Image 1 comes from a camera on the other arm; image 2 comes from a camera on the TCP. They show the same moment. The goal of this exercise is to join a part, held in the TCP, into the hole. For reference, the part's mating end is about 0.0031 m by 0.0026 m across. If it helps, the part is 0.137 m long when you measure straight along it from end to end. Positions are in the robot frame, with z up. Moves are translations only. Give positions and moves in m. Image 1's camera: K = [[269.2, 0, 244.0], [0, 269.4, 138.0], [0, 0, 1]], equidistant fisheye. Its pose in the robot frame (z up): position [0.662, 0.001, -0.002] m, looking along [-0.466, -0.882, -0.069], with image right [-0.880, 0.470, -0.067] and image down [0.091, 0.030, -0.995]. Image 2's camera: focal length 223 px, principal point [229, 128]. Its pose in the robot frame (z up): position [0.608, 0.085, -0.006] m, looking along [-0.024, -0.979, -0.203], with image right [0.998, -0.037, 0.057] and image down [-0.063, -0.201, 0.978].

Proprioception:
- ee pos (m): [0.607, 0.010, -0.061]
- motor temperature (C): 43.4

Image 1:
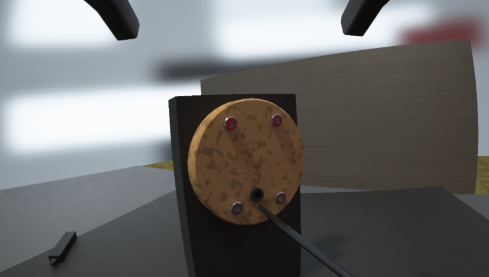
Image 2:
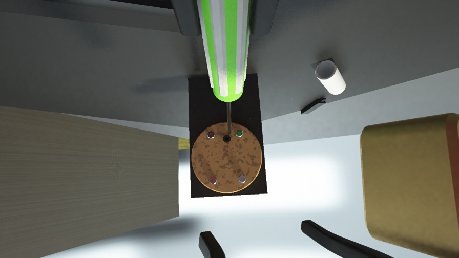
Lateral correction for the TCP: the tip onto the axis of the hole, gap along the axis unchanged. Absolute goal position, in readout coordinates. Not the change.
[0.604, 0.010, -0.057]
